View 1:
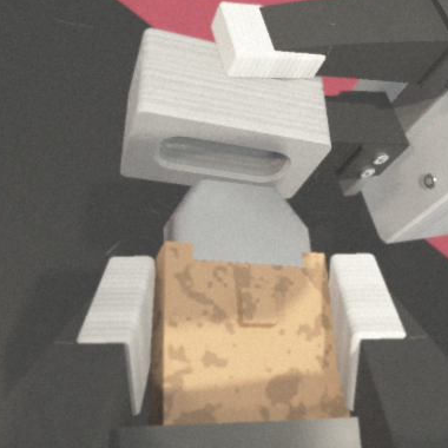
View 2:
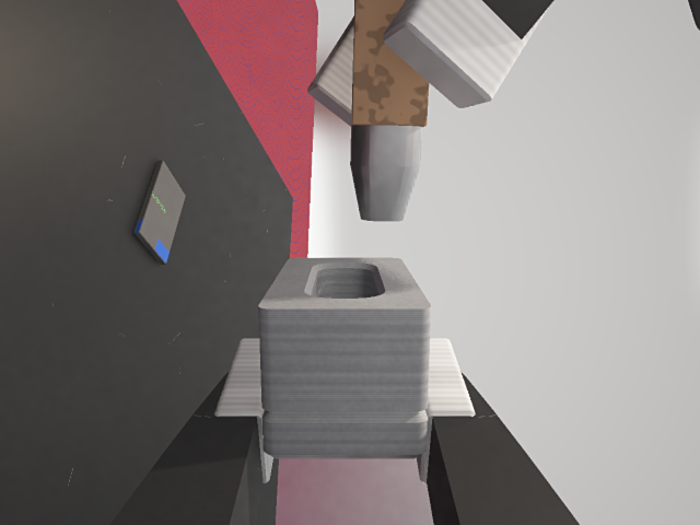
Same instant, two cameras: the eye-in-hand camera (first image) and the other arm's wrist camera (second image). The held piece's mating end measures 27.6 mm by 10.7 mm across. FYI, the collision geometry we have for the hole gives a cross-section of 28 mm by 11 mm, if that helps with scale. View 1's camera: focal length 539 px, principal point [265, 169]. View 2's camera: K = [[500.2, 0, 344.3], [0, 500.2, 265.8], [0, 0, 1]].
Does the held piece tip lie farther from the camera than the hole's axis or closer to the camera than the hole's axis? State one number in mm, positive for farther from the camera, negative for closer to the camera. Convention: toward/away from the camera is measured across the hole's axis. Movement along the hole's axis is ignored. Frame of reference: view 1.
-5.7
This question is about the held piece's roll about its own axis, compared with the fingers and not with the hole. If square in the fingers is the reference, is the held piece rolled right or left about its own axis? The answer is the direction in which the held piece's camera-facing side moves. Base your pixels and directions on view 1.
Right
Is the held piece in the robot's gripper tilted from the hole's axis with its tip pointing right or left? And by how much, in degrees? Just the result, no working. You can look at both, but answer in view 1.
2° left
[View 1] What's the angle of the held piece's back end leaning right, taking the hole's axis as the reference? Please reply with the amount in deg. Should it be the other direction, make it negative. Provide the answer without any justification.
2
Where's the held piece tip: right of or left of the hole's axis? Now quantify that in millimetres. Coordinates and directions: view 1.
2.2 mm right
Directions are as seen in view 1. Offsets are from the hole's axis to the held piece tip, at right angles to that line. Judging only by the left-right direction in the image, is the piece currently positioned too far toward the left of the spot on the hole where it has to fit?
No
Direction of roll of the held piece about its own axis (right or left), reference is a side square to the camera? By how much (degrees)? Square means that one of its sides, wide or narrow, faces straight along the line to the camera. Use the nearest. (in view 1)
21° right
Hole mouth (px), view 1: [224, 160]
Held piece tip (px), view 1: [234, 192]
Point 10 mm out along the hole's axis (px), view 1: [224, 201]
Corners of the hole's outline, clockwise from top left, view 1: [165, 136], [292, 157], [274, 182], [155, 164]
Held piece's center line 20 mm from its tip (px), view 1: [241, 288]
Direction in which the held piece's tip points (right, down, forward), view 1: [-0.09, -0.84, 0.54]
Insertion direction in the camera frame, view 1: [-0.05, -0.85, 0.53]
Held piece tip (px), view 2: [379, 214]
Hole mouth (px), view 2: [344, 277]
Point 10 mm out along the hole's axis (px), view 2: [344, 221]
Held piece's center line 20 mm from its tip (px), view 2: [384, 94]
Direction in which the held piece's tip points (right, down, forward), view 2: [-0.02, 0.98, 0.22]
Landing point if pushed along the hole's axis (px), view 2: [378, 277]
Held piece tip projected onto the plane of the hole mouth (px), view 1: [233, 145]
